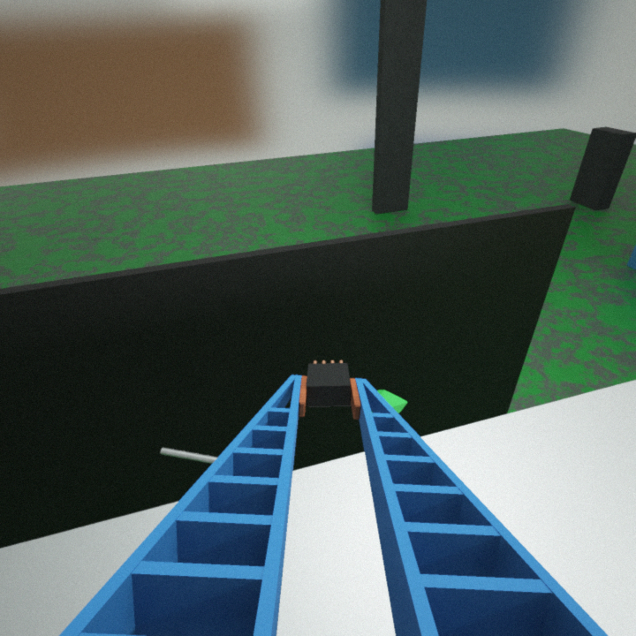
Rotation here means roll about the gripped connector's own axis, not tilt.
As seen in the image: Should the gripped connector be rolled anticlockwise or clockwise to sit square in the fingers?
clockwise
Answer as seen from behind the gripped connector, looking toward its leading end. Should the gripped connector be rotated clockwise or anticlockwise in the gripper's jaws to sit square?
clockwise
